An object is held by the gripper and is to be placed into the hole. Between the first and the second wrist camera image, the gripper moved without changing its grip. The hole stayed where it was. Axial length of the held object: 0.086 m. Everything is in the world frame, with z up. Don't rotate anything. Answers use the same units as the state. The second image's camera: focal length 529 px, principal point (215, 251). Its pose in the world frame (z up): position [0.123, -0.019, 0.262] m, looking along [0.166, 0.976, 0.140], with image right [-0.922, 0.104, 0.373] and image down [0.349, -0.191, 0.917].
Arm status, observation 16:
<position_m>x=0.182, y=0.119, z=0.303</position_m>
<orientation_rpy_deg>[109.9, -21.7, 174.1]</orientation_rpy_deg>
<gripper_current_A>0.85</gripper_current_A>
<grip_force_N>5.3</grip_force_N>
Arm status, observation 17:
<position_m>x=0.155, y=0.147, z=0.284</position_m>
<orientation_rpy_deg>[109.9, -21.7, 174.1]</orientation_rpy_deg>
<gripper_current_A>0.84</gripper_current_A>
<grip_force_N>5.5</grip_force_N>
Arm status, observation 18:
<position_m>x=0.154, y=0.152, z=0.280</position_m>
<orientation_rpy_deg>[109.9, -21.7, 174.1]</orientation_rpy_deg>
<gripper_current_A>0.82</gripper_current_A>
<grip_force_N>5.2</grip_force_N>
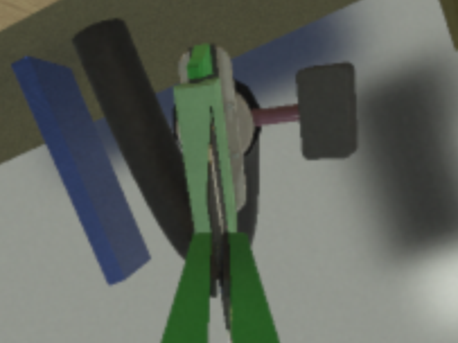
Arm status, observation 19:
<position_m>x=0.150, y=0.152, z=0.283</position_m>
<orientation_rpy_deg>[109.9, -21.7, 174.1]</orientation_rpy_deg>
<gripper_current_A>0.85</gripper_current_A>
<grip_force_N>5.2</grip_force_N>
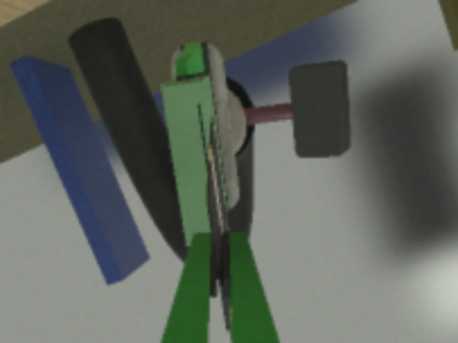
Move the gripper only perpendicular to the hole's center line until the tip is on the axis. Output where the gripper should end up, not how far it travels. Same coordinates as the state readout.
x=0.155, y=0.151, z=0.278
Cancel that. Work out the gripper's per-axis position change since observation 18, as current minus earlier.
x=-0.004, y=0.000, z=0.003
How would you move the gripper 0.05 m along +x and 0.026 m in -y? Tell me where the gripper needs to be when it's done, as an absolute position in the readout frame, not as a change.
x=0.200, y=0.126, z=0.283
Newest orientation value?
[109.9, -21.7, 174.1]
